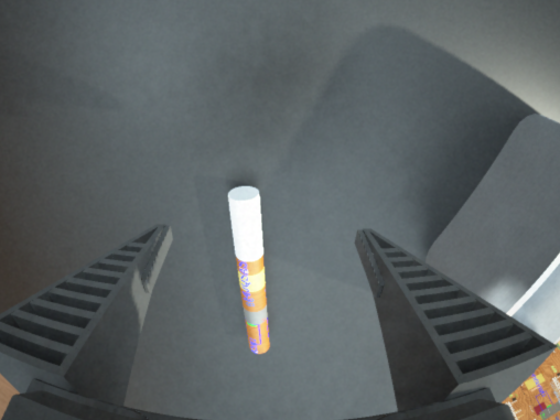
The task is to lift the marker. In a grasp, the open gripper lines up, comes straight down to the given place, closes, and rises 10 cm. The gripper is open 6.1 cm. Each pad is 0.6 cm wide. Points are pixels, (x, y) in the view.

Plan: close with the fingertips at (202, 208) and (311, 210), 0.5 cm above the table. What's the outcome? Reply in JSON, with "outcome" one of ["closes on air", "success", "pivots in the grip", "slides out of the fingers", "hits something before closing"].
{"outcome": "success"}
